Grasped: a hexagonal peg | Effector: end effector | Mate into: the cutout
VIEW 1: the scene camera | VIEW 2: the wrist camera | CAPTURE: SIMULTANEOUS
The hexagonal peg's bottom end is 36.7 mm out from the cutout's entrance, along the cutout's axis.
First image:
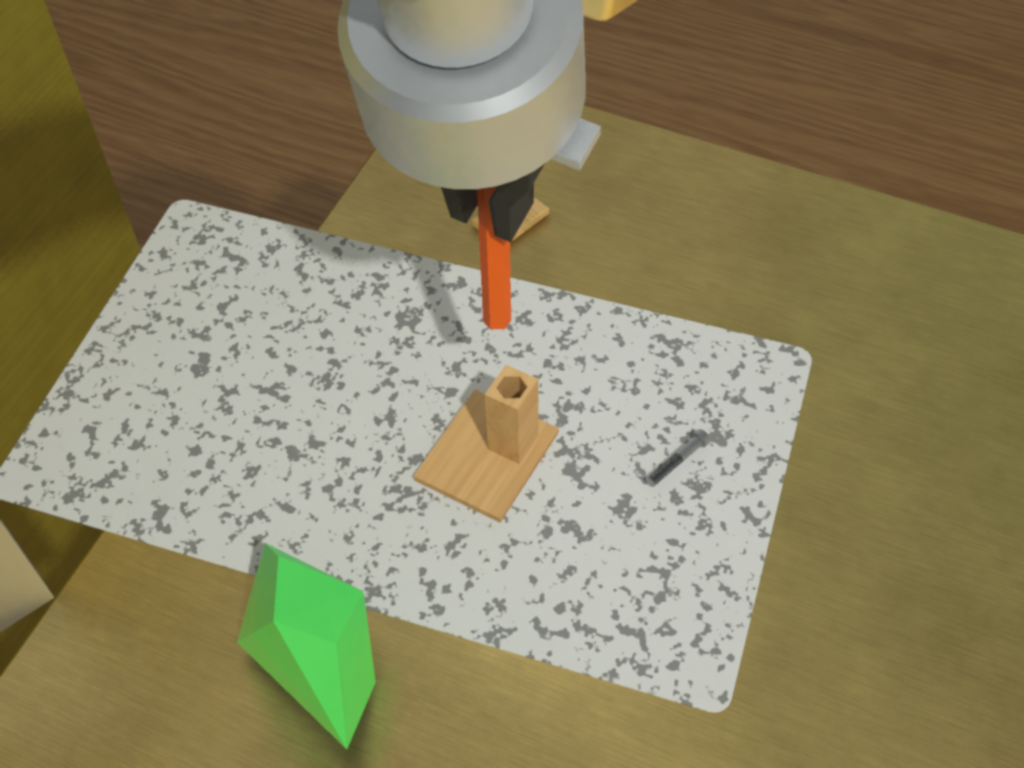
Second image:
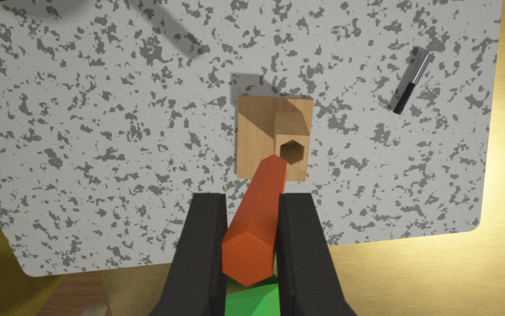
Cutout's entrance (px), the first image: (511, 386)
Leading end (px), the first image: (497, 321)
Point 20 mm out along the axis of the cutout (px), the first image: (510, 362)
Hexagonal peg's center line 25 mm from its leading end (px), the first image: (495, 279)
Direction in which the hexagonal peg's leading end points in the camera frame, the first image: [0.02, 0.72, 0.69]
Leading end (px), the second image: (273, 168)
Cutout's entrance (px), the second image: (291, 152)
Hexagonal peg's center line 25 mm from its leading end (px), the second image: (268, 184)
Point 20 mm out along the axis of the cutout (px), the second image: (294, 167)
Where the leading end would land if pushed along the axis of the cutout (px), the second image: (273, 140)
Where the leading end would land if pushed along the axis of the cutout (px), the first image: (499, 368)
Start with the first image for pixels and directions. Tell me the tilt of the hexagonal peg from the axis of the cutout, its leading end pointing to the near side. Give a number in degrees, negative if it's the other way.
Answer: 11
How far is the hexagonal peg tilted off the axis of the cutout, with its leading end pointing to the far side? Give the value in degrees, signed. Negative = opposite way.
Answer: -11
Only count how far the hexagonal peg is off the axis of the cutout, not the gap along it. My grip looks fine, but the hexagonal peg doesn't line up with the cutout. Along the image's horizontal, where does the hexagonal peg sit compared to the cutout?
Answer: To the left of it.
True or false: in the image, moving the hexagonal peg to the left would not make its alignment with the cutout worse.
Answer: False
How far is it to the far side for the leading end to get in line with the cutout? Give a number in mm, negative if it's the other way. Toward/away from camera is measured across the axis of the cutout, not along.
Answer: -11.1
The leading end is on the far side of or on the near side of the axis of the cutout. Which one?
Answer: Far side
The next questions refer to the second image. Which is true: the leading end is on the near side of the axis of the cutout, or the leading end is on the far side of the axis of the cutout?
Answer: Near side
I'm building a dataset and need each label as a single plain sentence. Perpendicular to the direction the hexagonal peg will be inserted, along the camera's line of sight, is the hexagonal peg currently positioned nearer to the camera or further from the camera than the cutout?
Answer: It is positioned nearer to the camera.
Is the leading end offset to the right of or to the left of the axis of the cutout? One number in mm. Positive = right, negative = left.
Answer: -9.5
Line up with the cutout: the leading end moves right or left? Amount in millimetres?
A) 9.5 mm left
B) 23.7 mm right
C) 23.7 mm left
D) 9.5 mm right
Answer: D
